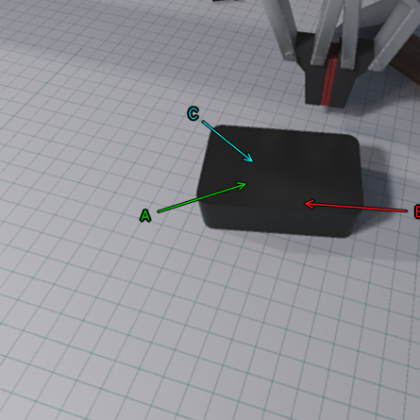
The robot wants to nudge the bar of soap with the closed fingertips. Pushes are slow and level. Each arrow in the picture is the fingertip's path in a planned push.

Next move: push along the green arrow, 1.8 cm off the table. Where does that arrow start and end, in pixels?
From (158, 211) to (245, 184)

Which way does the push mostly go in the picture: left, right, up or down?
right

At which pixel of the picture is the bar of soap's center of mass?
(281, 180)

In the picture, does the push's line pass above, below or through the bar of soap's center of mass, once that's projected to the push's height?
Through it

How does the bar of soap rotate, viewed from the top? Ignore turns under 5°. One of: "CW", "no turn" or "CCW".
no turn
